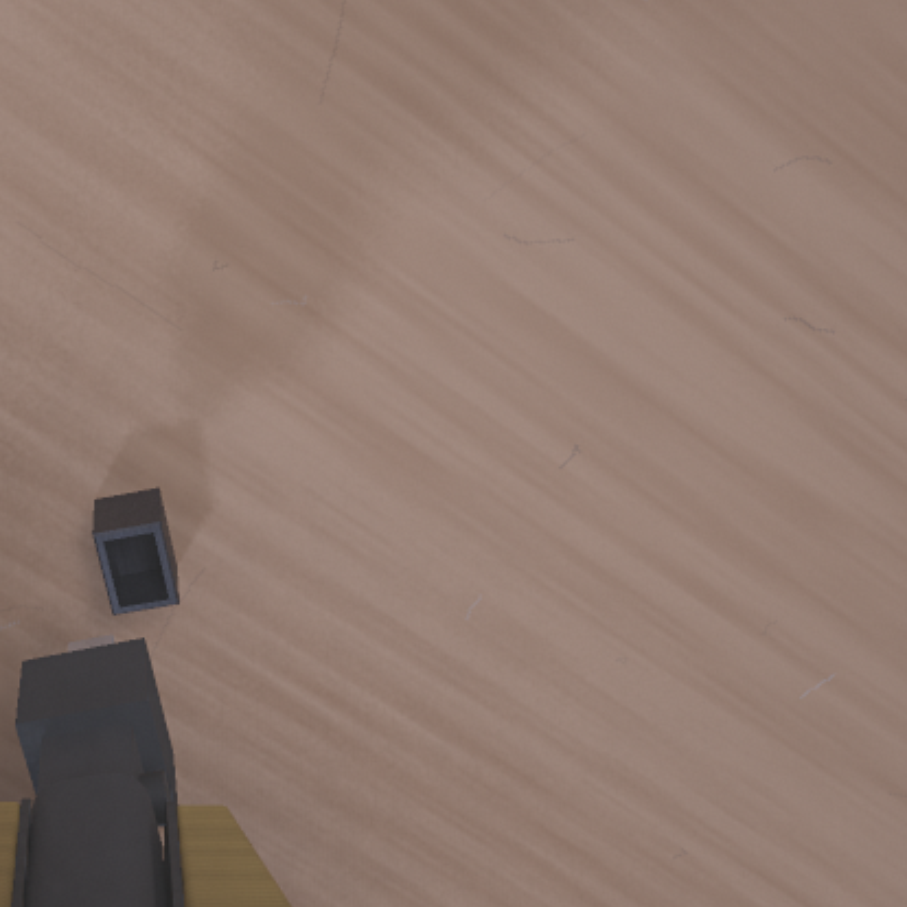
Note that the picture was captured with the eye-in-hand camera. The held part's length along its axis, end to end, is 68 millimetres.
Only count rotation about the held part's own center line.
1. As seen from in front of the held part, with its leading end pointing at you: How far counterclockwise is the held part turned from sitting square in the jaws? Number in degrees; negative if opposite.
-13

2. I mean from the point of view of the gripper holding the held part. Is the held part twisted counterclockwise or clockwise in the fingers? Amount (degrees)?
counterclockwise, 13 degrees

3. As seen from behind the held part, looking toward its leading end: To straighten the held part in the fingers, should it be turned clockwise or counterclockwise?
clockwise

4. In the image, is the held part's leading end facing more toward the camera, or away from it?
away
